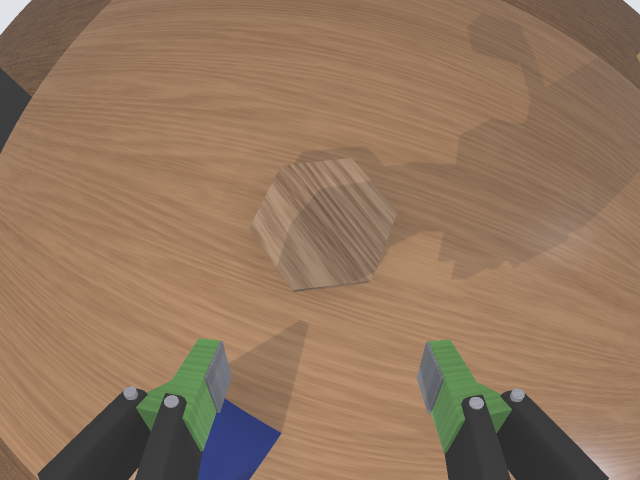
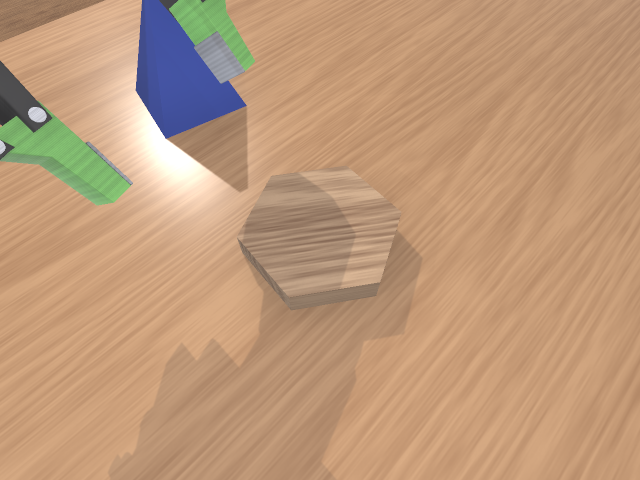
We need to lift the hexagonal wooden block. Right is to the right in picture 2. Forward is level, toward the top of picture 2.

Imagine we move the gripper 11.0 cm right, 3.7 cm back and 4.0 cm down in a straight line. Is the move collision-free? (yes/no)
no
